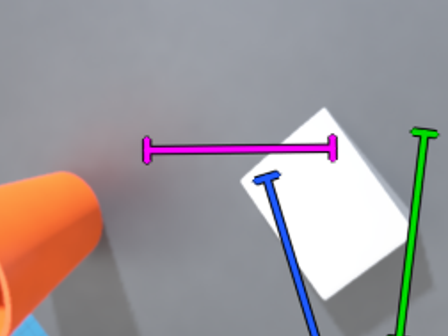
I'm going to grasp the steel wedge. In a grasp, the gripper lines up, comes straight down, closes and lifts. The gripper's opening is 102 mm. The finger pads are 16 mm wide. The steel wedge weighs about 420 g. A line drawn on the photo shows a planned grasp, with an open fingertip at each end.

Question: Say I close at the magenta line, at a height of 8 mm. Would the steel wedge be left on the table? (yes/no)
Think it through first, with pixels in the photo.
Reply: Open fingertips: (147, 150) and (332, 148)
Way in: a finger hits the steel wedge at (337, 161).
Answer: yes
